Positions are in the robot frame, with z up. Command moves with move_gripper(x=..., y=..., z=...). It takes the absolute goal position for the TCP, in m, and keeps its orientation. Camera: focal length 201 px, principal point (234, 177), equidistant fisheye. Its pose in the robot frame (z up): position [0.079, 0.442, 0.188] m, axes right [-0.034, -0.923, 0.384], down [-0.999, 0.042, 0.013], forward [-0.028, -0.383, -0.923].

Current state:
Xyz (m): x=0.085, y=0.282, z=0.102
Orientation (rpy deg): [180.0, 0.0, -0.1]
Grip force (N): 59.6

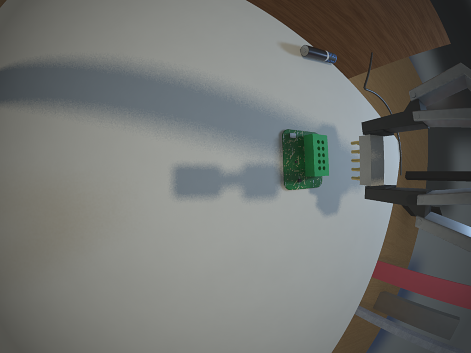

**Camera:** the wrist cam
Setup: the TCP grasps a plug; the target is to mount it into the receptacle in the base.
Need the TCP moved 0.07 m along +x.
move_gripper(x=0.155, y=0.282, z=0.102)
